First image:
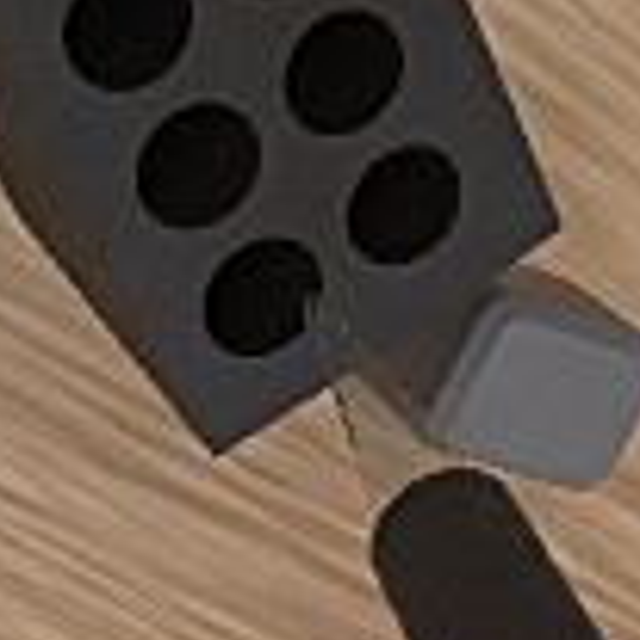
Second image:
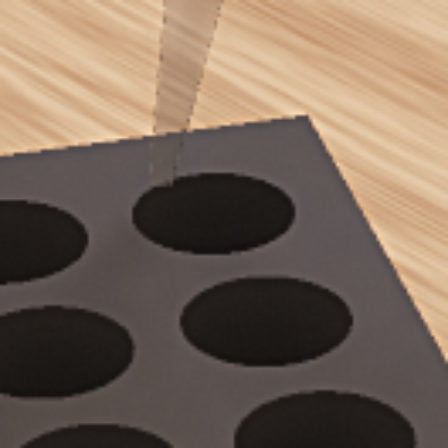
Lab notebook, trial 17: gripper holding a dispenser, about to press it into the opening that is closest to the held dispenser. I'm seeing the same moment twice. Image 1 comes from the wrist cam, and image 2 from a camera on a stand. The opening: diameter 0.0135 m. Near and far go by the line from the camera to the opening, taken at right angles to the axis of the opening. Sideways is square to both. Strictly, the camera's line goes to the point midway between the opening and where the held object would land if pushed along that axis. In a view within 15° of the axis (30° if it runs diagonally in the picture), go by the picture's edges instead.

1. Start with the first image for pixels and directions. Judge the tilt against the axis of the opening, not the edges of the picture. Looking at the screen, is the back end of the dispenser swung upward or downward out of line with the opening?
downward

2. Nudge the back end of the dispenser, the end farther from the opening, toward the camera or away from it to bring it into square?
Away from it

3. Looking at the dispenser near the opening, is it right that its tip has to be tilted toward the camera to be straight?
Yes

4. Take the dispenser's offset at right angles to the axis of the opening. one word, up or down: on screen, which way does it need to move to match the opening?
down

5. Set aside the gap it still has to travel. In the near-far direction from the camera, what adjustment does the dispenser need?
Move it nearer the camera.

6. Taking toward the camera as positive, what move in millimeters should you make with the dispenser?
3.3 mm

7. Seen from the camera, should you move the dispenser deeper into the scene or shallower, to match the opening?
Shallower
